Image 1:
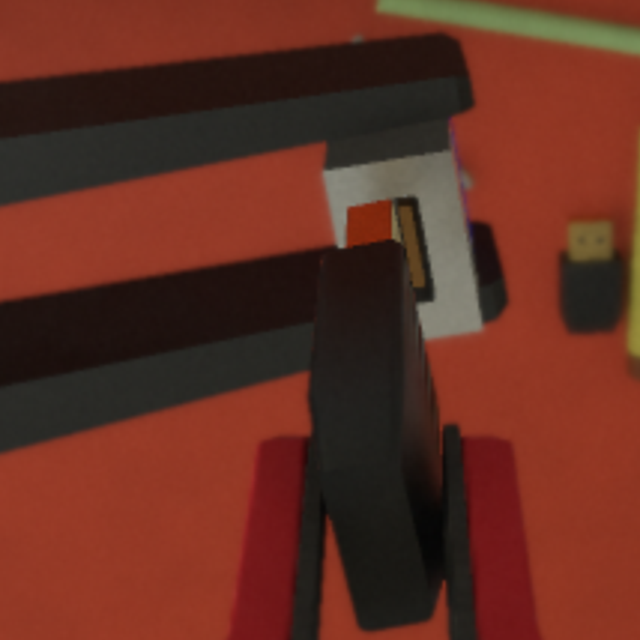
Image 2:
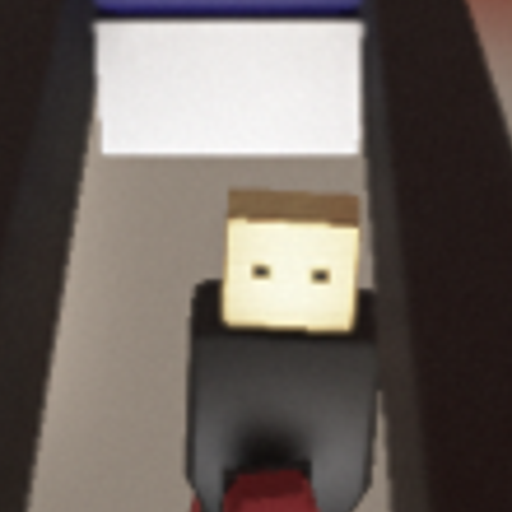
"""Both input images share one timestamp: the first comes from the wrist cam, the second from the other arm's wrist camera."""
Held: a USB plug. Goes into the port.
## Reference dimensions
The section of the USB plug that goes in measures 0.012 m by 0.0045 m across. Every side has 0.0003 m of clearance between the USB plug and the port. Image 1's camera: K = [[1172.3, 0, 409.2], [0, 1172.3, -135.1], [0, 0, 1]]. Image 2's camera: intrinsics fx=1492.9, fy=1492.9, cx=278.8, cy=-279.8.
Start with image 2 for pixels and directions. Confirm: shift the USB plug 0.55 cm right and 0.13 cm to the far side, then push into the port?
Not yet. That move goes the wrong way. Swing the USB plug's back end 3° right, pivoting on its leading end. Shift the USB plug 0.55 cm left and 0.13 cm to the far side. Then push it straight in.
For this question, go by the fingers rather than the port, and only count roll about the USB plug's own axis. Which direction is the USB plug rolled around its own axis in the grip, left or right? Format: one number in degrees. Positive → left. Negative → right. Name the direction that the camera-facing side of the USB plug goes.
+12
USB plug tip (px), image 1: [381, 255]
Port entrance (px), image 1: [403, 252]
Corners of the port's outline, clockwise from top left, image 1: [369, 202], [417, 194], [437, 301], [390, 308]
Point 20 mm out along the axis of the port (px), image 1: [404, 364]
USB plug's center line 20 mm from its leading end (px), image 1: [380, 390]
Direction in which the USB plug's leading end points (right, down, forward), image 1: [-0.02, -0.23, 0.97]
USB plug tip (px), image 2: [294, 205]
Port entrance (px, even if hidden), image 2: [232, 104]
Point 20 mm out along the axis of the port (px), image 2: [234, 283]
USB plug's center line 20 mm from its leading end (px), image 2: [283, 375]
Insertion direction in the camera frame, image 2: [0.00, -0.93, -0.37]
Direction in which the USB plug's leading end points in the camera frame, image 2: [0.05, -0.93, -0.37]
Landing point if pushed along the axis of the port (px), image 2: [294, 113]
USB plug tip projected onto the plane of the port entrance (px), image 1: [383, 207]
